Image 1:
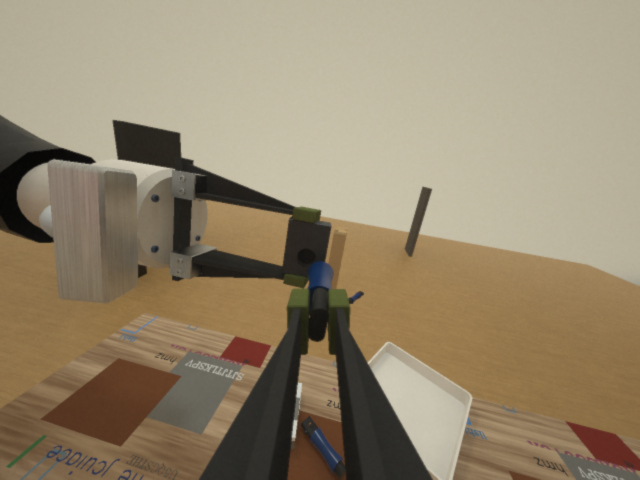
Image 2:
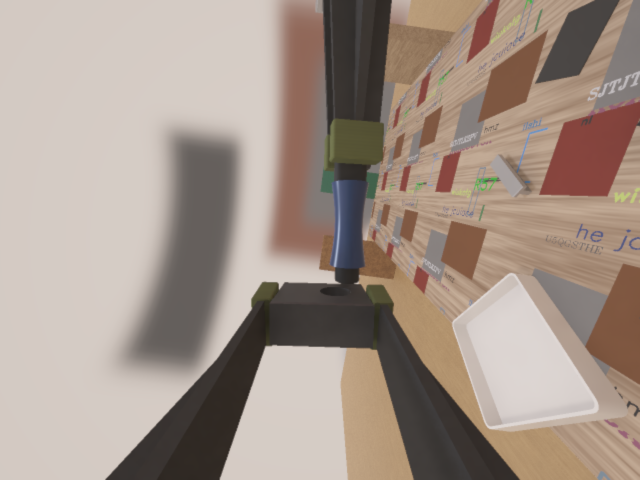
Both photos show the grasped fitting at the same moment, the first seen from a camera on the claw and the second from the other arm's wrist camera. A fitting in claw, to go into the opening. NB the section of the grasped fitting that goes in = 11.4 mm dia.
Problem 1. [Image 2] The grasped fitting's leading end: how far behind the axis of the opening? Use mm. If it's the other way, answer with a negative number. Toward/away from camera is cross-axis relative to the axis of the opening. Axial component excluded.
+11.2
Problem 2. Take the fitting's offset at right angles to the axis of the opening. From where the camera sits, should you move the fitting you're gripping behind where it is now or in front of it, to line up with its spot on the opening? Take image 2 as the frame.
In front
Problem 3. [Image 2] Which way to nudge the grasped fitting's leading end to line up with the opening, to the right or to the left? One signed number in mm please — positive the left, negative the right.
+4.9
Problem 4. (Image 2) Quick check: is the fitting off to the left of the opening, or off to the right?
It's off to the right.
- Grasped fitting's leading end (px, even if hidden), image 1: [320, 269]
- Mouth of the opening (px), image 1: [306, 258]
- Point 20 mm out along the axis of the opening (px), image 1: [304, 268]
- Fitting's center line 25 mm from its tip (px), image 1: [320, 285]
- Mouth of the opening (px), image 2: [335, 291]
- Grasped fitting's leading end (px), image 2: [346, 280]
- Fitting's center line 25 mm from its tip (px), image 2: [348, 226]
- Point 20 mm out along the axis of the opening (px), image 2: [336, 243]
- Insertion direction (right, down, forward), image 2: [-0.02, 1.00, 0.07]
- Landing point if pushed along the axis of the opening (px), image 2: [346, 284]
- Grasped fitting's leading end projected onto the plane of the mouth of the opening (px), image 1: [320, 268]
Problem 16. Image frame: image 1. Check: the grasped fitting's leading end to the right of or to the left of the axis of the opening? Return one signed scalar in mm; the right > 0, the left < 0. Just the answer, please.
+10.4
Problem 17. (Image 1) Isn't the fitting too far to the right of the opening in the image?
Yes
